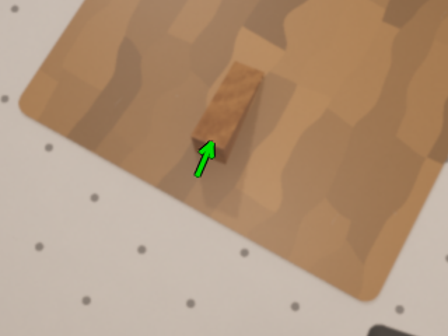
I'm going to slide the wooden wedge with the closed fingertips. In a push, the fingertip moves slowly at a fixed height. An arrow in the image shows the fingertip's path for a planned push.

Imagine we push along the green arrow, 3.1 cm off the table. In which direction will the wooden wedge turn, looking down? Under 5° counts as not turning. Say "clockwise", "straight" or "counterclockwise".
straight
